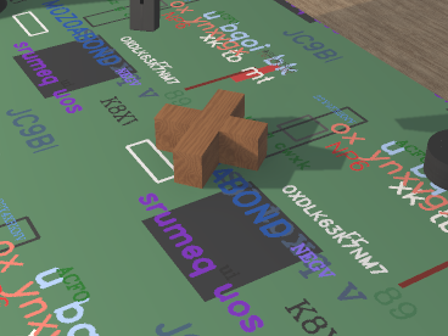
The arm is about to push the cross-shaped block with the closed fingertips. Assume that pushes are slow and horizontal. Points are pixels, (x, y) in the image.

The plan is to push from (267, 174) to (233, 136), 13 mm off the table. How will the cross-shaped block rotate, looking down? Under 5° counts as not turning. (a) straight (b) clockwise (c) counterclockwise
c
